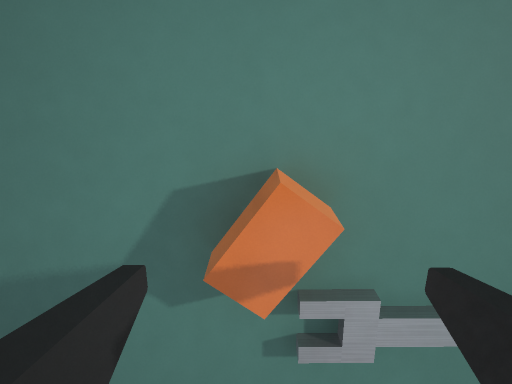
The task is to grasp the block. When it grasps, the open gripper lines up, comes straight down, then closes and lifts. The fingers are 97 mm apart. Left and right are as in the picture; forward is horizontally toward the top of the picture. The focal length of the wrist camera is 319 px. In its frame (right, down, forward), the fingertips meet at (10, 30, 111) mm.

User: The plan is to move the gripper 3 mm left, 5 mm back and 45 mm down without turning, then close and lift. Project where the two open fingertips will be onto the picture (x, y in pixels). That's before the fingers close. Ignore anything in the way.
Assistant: (172, 235) and (372, 237)

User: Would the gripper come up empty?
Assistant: No
